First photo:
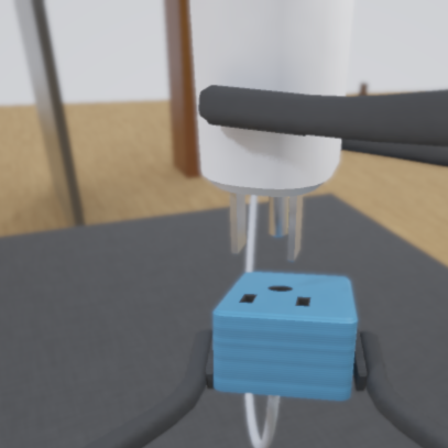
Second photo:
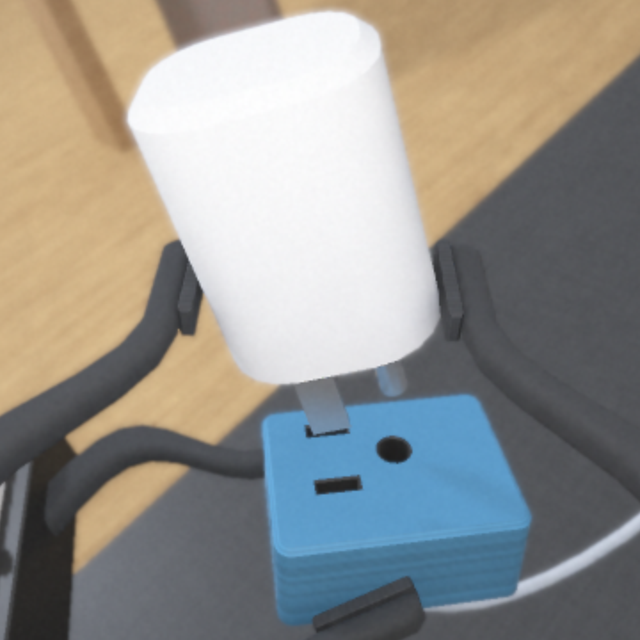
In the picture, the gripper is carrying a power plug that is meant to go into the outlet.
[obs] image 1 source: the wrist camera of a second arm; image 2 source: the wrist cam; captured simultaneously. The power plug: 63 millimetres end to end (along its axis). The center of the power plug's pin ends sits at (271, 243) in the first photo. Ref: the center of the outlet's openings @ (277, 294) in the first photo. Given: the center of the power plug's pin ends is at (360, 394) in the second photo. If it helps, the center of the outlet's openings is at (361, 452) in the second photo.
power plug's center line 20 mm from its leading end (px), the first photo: (273, 154)

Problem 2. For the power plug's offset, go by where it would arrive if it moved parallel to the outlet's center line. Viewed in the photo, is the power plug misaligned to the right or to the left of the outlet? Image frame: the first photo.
Left
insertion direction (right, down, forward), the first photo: [-0.03, 0.95, 0.33]
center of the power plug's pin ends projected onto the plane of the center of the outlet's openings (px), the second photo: (359, 445)
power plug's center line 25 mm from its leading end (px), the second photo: (323, 282)

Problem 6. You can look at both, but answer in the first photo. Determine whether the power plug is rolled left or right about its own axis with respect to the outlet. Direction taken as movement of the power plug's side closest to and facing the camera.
left

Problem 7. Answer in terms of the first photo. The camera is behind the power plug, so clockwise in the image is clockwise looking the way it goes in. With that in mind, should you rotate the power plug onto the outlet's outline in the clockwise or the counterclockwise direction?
Rotate it in the counterclockwise direction.

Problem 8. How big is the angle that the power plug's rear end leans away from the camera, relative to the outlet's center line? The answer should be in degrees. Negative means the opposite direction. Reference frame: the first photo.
-15
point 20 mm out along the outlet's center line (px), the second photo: (364, 365)
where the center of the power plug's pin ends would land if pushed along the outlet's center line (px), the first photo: (270, 293)
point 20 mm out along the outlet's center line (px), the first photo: (280, 208)

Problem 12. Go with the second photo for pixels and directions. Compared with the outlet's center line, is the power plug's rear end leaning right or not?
no

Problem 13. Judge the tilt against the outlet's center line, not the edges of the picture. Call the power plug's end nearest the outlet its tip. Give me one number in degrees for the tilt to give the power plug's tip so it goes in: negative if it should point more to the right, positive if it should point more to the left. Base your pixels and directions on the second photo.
+15°
